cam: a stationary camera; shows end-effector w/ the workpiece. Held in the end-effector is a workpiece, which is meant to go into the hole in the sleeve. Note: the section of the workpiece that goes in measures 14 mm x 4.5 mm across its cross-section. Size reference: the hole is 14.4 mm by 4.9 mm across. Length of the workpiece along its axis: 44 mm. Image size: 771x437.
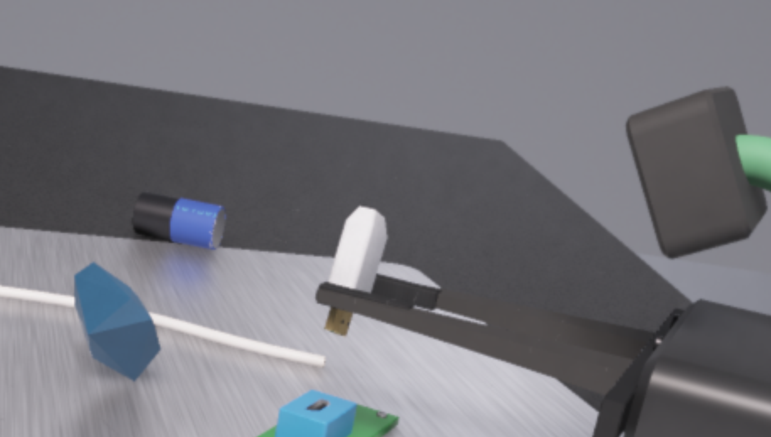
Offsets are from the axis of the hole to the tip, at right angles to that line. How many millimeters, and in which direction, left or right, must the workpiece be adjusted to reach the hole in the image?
1.5 mm, left
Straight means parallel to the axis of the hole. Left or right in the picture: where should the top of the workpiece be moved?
Left
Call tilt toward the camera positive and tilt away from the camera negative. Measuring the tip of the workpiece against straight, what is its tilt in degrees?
+18.9°
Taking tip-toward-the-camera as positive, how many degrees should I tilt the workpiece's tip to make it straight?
-18.9 degrees
